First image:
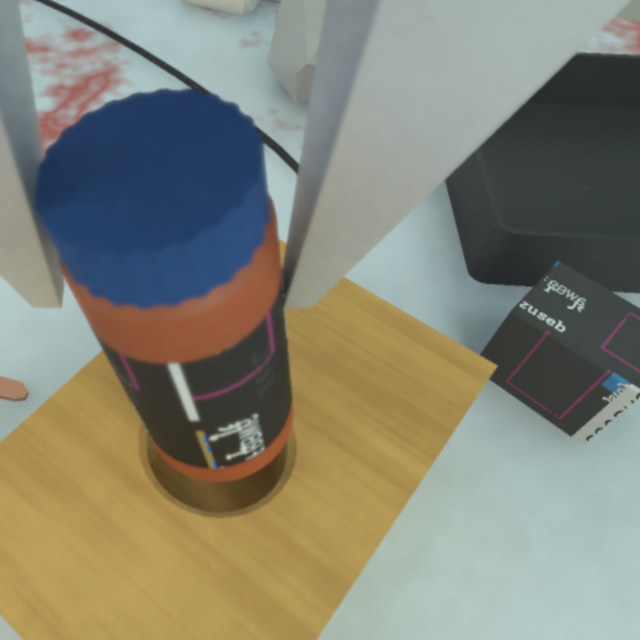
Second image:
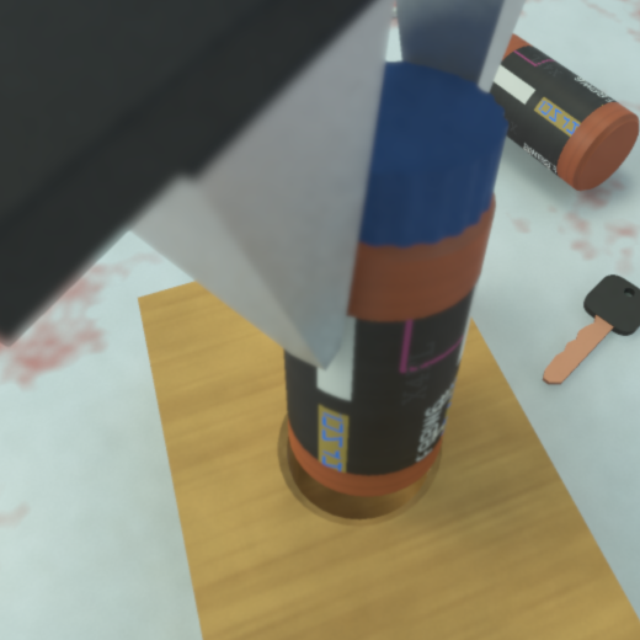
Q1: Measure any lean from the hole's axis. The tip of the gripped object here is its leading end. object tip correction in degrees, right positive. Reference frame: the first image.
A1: -11
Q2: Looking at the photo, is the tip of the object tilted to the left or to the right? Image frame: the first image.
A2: To the right.
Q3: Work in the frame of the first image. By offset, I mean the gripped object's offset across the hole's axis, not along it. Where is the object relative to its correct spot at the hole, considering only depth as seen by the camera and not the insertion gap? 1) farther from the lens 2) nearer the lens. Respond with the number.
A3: 1
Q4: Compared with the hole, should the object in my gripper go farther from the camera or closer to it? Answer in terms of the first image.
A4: It should go closer to the camera.
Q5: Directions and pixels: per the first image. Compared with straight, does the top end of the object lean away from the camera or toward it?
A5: toward
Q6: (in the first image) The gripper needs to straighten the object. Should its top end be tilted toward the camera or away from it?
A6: away
